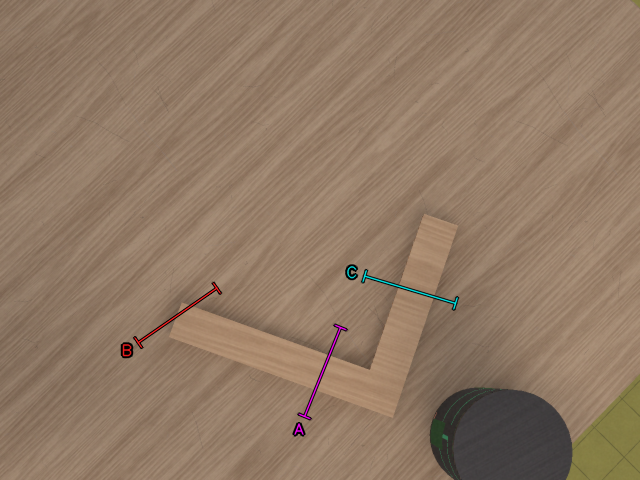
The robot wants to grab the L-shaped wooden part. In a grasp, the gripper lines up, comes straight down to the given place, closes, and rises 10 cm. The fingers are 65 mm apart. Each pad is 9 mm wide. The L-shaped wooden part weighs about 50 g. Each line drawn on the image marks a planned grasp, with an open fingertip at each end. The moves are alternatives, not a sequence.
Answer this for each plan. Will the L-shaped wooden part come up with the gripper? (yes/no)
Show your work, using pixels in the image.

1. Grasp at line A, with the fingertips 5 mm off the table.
Open fingertips: (304, 416) and (340, 327)
Way in: clear.
The fingers overlap it by 7 mm from their tips.
Width at the pads: 24 mm
Once gripped, the pads press on it head-on.
Weight: about 50 g
Center of mass: (339, 334), 29 mm horizontally from the middle of where it's gripped
The pads can hold that.
Answer: yes

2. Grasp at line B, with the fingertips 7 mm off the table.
Open fingertips: (138, 342) and (216, 288)
Way in: clear.
The fingers overlap it by 6 mm from their tips.
They meet a corner or a slope.
That's too steep for friction to hold.
Answer: no
